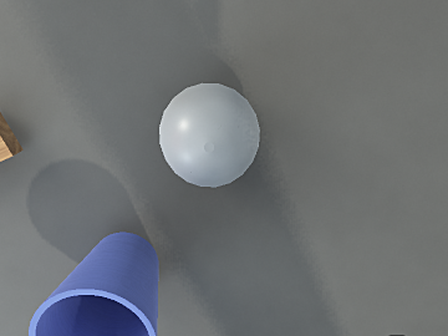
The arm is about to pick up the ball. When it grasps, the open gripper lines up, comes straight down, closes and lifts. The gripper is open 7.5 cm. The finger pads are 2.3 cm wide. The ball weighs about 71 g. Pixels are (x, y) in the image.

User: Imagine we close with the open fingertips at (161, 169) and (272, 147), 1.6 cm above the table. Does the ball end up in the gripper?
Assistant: Yes
